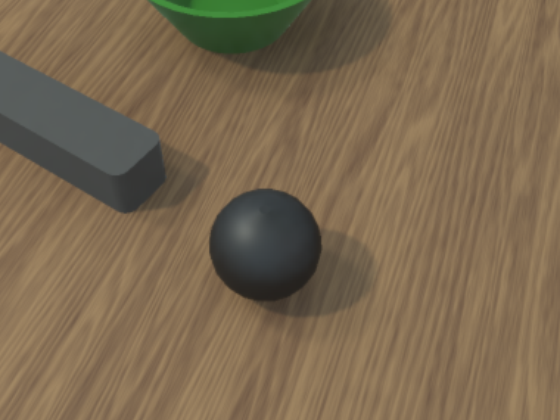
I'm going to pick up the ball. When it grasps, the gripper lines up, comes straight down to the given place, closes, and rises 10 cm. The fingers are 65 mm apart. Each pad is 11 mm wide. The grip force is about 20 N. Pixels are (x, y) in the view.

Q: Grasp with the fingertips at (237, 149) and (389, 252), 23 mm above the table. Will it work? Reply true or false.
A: false
